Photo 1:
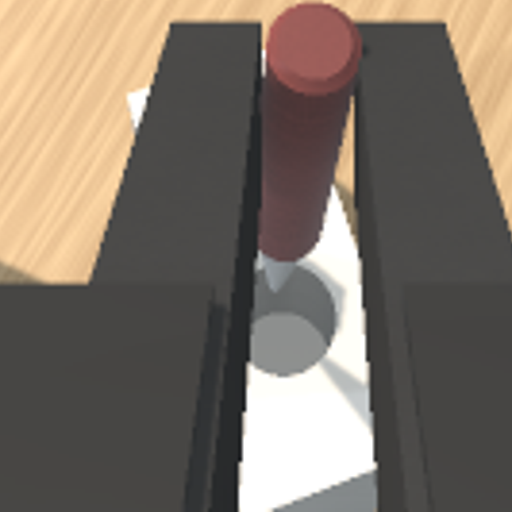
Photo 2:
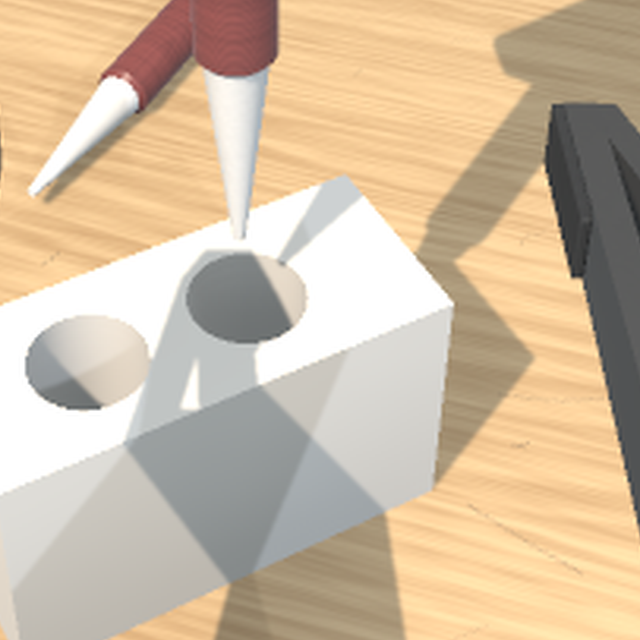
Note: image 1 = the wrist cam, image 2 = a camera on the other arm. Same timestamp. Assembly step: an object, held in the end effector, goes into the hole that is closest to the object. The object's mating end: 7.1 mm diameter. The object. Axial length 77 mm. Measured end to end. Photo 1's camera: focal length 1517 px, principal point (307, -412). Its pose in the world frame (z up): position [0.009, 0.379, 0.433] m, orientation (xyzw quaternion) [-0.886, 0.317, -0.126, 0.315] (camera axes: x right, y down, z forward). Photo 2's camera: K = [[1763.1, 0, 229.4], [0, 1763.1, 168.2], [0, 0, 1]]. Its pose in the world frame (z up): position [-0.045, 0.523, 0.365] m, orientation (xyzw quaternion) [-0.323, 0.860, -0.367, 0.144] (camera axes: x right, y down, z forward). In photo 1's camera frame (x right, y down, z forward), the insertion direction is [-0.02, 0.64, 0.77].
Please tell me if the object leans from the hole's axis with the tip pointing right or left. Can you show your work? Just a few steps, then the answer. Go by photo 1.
Tip at (275, 286)
50 mm back along its center line: (297, 149)
If it were straight, that would be at (277, 149)
The difference has a component of 19.5 px right
At about 9.65 px/mm, that's 19.5 / 9.65 = 2.0 mm
Its top leans asin(2.0 / 50) = 2° that way, so its tip points left
Answer: Left
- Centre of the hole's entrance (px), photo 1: (283, 318)
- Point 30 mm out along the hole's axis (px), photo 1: (286, 251)
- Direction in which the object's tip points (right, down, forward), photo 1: [-0.06, 0.64, 0.77]
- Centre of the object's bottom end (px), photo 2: (239, 236)
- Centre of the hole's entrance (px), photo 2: (247, 297)
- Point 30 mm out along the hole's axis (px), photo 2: (245, 103)
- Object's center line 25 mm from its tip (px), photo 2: (235, 58)
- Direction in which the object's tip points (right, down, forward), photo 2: [0.02, 0.75, 0.66]
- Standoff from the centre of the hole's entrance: 11.5 mm
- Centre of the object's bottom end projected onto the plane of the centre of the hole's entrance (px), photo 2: (240, 306)
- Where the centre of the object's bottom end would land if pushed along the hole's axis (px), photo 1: (274, 310)
